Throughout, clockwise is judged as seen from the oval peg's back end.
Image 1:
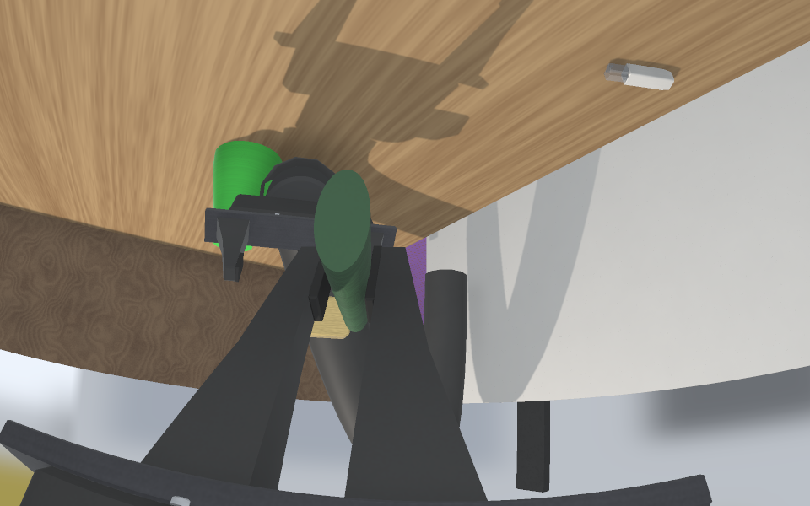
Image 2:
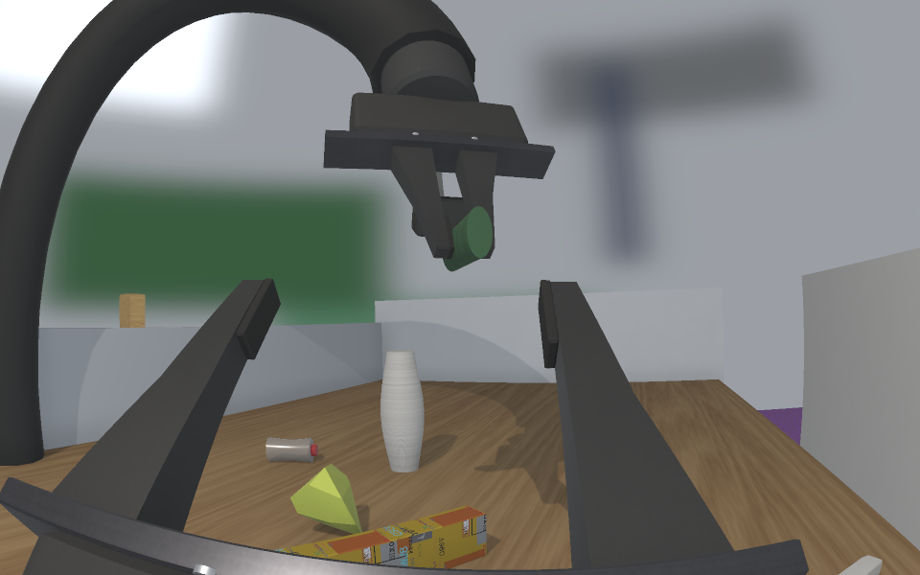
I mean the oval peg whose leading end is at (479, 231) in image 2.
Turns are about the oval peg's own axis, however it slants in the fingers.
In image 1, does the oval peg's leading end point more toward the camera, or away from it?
Away

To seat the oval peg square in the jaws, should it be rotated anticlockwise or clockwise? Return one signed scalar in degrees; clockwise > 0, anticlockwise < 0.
-1
